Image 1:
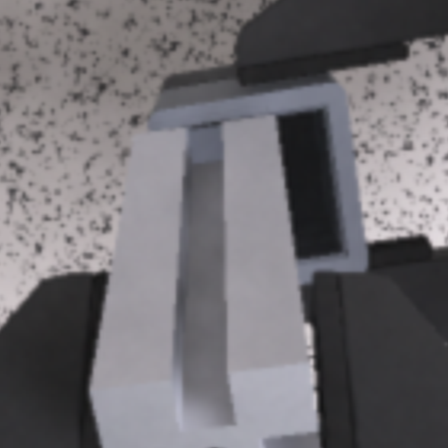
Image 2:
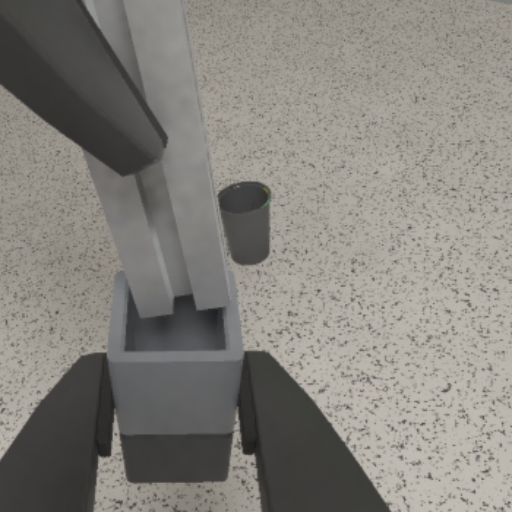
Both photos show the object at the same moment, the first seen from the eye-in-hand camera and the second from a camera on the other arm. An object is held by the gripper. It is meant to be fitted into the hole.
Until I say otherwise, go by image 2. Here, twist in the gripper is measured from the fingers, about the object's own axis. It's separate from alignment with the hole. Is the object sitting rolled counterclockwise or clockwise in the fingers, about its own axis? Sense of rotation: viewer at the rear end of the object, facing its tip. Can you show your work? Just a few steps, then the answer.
Across its tip, its midline runs from (142,288) to (228,275)
Square in the fingers, that would run from (143,284) to (228,279)
So it's rolled about 8° counterclockwise
Answer: counterclockwise
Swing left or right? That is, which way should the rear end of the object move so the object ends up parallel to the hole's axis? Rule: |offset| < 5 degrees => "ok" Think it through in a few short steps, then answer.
Tip at (185,282)
30 mm back along its center line: (142,111)
If it were straight, that would be at (186,110)
The difference has a component of 43.3 px left
At about 7.58 px/mm, that's 43.3 / 7.58 = 5.7 mm
Its rear end leans asin(5.7 / 30) = 11° that way, so its tip points right
Answer: right
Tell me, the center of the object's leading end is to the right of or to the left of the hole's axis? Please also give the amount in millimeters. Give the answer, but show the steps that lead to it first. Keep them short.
Tip at (185,282), hole at (174,312)
Gap along the axis ≈ 2.6 mm
Pushed straight in, it lands at (185,293)
Its miss has a component of 10.2 px right
Scale that way ≈ 5.79 px/mm
Offset = 10.2 / 5.79 = 1.8 mm
Answer: right, 1.8 mm
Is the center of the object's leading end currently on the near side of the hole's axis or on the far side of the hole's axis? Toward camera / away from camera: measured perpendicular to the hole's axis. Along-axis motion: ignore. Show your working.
Tip at (185,282), hole at (174,312)
Gap along the axis ≈ 2.6 mm
Pushed straight in, it lands at (185,293)
Its miss has a component of 19.3 px to the far side
Scale that way ≈ 4.04 px/mm
Offset = 19.3 / 4.04 = 4.8 mm
Answer: far side
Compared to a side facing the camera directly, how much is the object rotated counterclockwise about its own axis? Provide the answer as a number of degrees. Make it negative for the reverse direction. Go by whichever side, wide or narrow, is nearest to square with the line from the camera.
-9
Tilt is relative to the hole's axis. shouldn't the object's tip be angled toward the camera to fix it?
no
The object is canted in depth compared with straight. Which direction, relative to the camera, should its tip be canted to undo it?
Away from the camera
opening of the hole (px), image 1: (260,194)
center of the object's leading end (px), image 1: (214,189)
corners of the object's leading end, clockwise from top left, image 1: (134,134), (275,114), (291,243), (158,261)
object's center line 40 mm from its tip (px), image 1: (215,382)
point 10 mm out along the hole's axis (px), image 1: (263,213)
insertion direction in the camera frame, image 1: [-0.01, -0.27, 0.96]
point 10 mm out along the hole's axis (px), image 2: (174,267)
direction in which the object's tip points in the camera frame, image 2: [0.20, 0.66, 0.72]
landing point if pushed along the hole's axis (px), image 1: (214,185)
